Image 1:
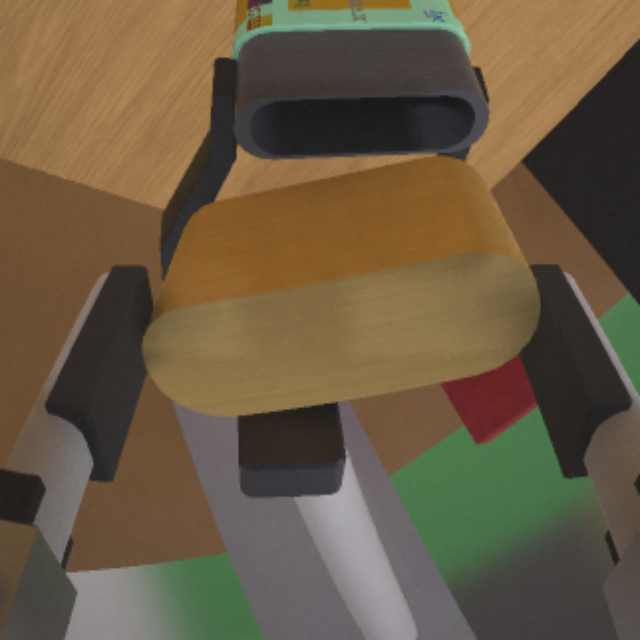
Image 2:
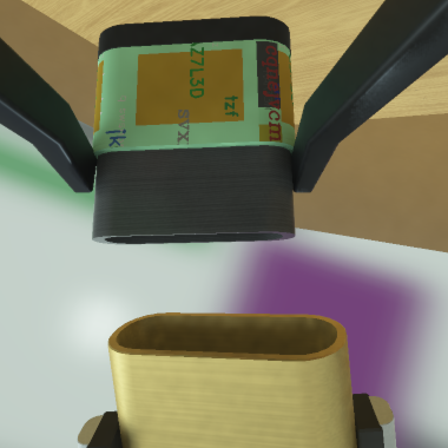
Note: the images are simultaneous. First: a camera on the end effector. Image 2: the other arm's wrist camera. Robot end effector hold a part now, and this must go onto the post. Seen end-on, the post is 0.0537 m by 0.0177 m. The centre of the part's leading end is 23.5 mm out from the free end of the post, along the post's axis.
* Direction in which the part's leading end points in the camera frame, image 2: [-0.11, -0.99, -0.10]
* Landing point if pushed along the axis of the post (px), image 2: (221, 235)
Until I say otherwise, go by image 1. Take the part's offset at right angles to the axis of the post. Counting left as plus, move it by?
-8 mm
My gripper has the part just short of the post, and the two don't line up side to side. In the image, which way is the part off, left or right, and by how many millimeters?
Left, 8 mm
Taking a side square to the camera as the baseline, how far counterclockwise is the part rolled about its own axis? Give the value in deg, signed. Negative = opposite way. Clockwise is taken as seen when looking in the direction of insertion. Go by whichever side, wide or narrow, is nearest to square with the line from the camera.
11
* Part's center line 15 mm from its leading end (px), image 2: (229, 391)
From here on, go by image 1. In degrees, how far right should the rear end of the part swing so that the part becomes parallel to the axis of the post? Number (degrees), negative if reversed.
1
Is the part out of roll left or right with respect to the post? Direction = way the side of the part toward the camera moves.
Left
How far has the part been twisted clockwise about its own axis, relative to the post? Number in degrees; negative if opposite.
-13
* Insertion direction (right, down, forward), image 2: [-0.02, -0.96, 0.28]
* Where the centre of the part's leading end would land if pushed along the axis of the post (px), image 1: (326, 143)
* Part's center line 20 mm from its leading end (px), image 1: (336, 296)
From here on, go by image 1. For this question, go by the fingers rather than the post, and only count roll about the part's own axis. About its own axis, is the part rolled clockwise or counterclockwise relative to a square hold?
Counterclockwise
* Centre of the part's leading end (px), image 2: (222, 332)
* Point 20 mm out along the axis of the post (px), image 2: (193, 317)
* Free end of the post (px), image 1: (364, 126)
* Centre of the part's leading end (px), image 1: (334, 232)
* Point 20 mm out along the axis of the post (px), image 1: (376, 200)
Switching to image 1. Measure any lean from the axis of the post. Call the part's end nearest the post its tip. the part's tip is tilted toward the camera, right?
no
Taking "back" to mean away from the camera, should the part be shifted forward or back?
forward
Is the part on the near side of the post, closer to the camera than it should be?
No
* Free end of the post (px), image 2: (193, 238)
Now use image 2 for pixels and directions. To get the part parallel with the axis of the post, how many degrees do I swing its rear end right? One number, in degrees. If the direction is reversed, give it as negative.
-7
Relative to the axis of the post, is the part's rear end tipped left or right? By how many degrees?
Right, 7 degrees
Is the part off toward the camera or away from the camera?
toward the camera
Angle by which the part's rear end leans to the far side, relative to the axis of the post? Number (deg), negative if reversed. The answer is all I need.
22
